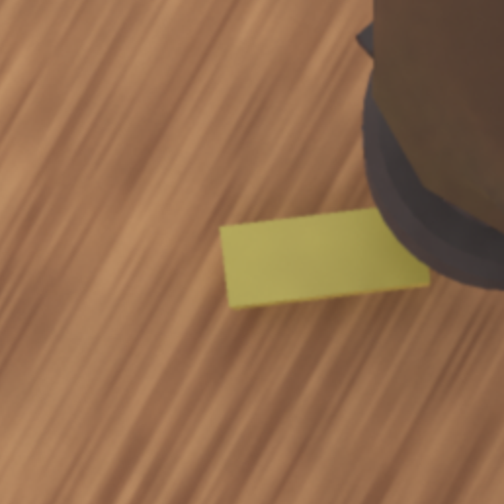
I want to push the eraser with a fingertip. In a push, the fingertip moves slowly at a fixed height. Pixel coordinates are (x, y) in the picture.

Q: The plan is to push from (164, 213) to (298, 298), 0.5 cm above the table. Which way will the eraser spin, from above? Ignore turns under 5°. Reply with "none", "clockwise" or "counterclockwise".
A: counterclockwise
